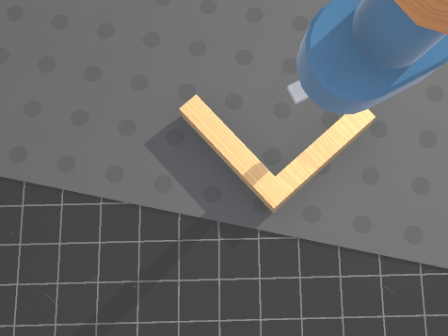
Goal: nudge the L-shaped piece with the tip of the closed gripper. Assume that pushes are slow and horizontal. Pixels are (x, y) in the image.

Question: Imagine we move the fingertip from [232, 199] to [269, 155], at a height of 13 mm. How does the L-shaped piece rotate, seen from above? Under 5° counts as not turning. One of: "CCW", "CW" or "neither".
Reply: neither
